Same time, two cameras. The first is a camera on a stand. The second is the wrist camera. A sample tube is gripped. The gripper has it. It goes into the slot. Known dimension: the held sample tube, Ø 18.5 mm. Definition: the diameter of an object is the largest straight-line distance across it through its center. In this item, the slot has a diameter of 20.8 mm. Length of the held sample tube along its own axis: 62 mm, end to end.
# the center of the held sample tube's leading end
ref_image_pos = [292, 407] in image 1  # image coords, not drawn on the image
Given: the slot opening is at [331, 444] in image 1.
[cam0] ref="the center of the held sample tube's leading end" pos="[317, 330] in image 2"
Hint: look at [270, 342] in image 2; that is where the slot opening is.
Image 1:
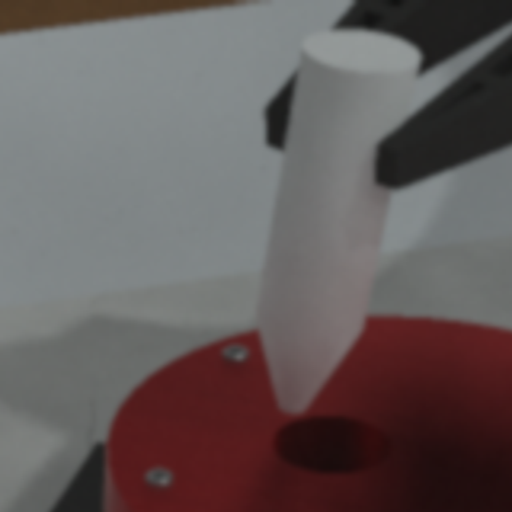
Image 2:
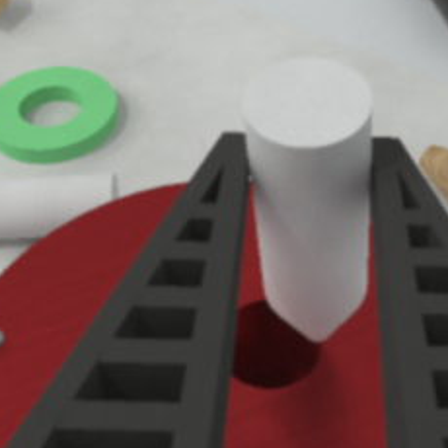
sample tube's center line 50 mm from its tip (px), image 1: [346, 127]
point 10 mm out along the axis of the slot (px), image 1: [337, 392]
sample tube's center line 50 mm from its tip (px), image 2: [309, 157]
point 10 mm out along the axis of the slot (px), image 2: [270, 312]
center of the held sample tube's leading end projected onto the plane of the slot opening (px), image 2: [316, 342]
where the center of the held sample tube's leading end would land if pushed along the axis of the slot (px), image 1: [290, 426]
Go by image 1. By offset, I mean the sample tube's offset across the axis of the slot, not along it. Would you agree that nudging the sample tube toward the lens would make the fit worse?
No
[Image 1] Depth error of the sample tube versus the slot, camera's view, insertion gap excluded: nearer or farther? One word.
farther
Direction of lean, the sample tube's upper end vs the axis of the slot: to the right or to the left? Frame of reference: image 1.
right
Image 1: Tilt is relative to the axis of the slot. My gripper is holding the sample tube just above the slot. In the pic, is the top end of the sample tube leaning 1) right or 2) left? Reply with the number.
1
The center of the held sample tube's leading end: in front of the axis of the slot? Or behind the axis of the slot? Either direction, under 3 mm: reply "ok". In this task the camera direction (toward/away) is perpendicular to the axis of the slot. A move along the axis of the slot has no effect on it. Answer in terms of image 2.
ok
